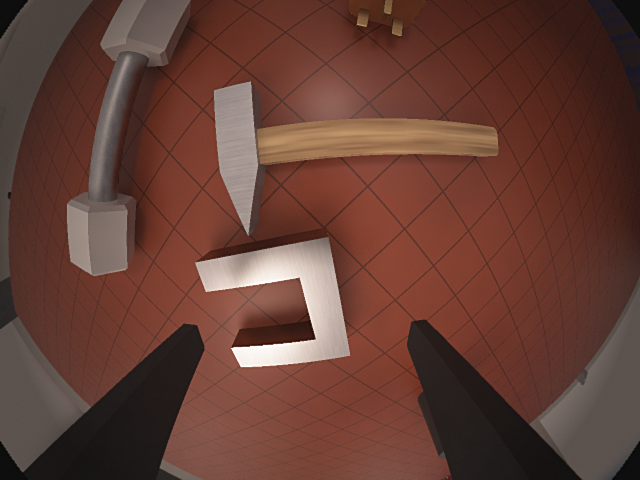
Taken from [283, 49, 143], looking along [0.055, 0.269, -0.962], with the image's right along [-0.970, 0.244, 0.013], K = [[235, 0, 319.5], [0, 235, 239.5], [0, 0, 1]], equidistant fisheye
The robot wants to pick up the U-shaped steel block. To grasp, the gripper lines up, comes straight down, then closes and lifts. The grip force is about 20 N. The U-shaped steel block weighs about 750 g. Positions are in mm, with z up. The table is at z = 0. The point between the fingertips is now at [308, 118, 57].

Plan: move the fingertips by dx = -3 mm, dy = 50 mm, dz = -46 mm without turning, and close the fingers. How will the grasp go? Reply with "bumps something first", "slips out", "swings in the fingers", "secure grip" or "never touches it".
bumps something first

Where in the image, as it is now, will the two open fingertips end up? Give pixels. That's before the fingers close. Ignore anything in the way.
[258, 348] and [395, 343]

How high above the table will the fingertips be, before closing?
11 mm

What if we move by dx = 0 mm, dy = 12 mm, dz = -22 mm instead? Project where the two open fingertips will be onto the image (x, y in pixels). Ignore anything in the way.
[223, 329] and [398, 325]

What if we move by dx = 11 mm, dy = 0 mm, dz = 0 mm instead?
[185, 337] and [388, 339]

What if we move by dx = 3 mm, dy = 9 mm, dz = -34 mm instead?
[223, 315] and [387, 312]

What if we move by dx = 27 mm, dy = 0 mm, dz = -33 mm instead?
[189, 309] and [347, 310]

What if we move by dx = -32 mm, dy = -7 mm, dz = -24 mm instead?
[260, 293] and [444, 283]

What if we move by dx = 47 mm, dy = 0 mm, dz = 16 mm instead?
[129, 355] and [314, 379]

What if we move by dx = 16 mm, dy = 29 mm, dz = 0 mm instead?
[202, 374] and [382, 377]

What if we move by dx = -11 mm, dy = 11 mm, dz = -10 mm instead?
[233, 338] and [423, 330]
